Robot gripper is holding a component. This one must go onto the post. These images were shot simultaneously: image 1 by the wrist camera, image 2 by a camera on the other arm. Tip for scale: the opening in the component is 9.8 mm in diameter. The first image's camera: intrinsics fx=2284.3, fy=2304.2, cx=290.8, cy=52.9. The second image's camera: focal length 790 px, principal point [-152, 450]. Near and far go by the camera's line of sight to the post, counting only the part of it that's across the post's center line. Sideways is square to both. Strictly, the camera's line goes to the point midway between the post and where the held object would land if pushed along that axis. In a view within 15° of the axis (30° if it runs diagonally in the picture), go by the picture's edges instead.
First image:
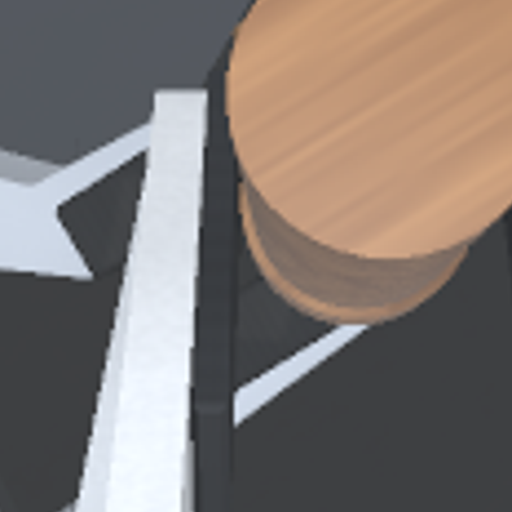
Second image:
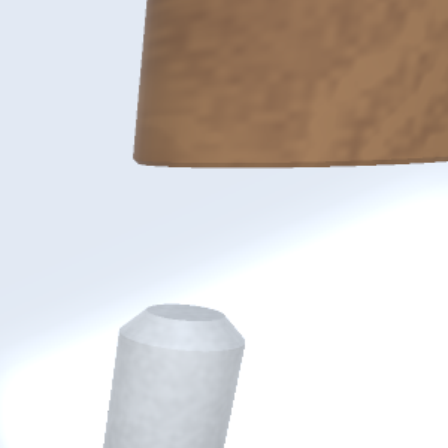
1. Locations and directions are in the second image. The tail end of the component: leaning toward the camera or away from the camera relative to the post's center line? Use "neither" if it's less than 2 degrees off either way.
neither
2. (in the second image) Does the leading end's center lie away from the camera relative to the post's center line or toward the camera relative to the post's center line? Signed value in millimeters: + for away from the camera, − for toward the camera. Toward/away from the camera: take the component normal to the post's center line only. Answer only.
-0.2
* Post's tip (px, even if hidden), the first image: [347, 165]
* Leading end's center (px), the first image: [354, 214]
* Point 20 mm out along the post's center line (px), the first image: [353, 153]
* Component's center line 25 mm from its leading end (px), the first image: [361, 189]
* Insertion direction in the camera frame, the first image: [0.00, 0.11, 0.99]
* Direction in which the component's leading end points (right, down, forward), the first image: [0.00, 0.15, 0.99]
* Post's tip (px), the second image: [184, 312]
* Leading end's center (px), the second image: [296, 158]
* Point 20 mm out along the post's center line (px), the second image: [236, 11]
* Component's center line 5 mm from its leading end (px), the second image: [309, 76]
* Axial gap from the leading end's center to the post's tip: 11.0 mm
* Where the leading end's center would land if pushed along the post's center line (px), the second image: [261, 320]
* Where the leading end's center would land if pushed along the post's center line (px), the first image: [351, 218]
